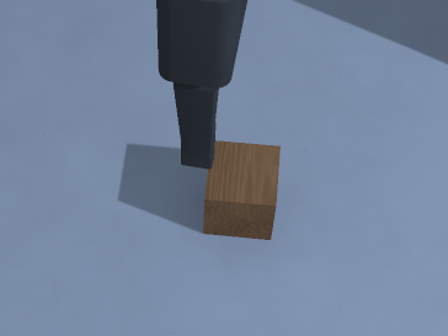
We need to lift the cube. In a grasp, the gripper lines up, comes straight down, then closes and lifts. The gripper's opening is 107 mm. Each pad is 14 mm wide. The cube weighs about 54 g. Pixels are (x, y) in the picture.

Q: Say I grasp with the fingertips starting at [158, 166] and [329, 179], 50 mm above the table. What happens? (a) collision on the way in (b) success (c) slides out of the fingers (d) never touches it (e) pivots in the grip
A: d
